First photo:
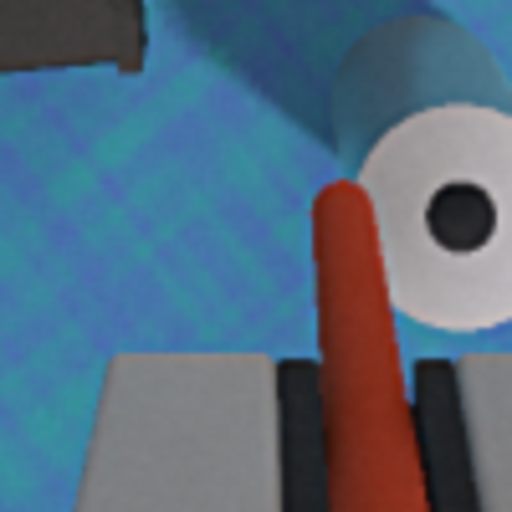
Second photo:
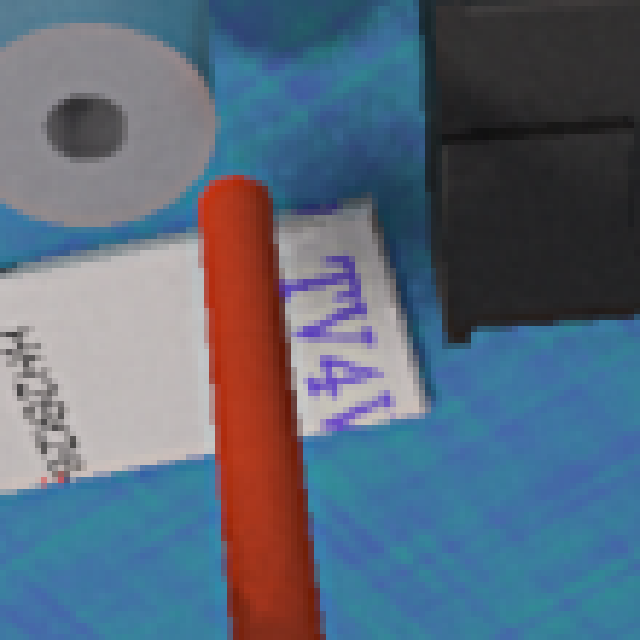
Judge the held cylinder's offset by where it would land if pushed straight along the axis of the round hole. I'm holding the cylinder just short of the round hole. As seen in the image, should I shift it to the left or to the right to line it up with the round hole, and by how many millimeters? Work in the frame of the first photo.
To the right, 8.2 mm

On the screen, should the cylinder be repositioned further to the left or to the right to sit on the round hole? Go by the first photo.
It should be repositioned further to the right.

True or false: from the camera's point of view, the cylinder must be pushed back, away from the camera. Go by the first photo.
True

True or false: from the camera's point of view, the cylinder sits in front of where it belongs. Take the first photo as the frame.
True

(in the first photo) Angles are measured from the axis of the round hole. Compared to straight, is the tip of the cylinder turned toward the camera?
No

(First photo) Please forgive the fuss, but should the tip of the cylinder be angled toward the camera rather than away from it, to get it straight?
Yes

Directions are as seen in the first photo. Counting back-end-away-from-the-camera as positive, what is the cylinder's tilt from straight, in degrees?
-1.8 degrees
